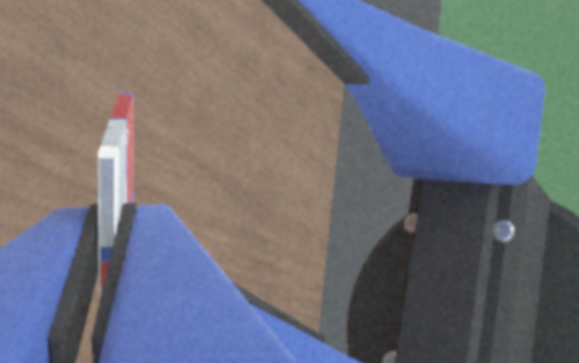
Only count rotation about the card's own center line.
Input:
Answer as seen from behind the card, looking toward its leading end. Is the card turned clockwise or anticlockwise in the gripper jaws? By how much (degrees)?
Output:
3° clockwise
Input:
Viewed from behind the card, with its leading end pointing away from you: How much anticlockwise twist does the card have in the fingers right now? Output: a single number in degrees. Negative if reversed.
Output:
-3
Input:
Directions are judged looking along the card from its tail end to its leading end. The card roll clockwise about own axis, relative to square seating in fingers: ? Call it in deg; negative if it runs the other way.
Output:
3
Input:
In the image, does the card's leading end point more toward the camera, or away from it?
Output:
away
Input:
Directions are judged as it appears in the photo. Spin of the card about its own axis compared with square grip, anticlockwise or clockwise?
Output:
clockwise
